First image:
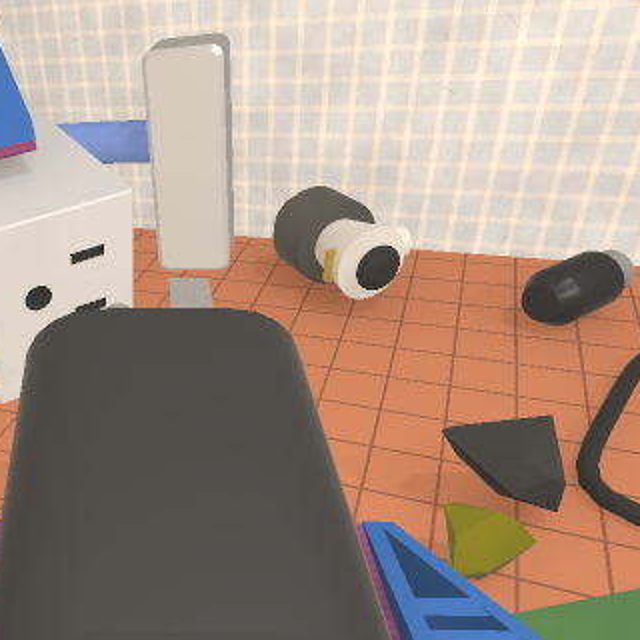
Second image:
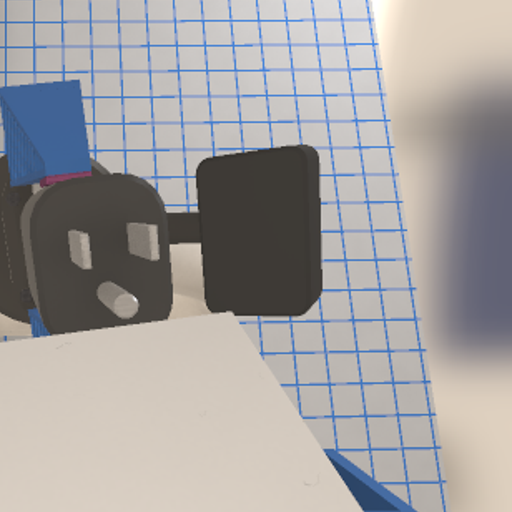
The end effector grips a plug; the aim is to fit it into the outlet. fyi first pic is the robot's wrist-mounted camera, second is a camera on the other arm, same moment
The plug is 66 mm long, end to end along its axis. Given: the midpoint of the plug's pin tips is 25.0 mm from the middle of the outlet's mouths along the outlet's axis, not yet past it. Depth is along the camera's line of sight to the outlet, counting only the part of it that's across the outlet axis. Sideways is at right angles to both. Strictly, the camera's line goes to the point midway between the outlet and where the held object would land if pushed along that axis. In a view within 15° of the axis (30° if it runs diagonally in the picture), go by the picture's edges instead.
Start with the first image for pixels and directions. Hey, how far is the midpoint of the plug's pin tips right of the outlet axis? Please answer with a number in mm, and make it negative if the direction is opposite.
+9

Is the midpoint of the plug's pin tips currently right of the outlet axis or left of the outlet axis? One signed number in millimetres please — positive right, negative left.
+9

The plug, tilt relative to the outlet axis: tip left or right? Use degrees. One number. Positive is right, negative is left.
+23

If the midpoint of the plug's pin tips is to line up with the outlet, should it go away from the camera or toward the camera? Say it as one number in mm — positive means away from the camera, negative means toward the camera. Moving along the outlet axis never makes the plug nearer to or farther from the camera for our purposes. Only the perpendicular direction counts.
+5

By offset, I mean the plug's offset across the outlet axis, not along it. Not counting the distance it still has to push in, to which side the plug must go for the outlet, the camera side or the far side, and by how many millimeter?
To the far side, 5 mm.

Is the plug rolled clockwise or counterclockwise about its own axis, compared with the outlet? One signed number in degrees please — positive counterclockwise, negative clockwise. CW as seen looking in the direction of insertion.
-2

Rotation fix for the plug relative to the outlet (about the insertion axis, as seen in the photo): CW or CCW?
CCW

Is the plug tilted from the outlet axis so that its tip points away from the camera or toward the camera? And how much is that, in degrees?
away, 18°

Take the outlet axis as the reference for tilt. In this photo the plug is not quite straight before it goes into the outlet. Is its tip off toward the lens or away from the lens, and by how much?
Away from the lens, 18°

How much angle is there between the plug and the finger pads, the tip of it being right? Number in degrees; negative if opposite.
0

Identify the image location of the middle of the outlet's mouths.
(65, 289)

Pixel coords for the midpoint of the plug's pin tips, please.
(153, 313)

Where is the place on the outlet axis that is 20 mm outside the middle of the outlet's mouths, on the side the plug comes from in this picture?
(114, 346)

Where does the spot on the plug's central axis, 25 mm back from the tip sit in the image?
(161, 418)

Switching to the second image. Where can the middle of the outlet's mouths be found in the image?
(108, 401)

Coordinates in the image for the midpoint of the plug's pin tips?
(123, 275)

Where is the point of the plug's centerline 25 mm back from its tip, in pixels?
(99, 262)

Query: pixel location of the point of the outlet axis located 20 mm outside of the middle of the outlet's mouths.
(81, 319)

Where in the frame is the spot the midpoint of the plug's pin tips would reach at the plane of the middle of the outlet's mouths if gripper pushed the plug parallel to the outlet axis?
(167, 370)

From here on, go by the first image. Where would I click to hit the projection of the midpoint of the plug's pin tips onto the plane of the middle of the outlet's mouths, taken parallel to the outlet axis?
(86, 242)

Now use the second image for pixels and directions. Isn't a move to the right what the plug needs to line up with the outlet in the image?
No

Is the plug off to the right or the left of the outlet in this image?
The right
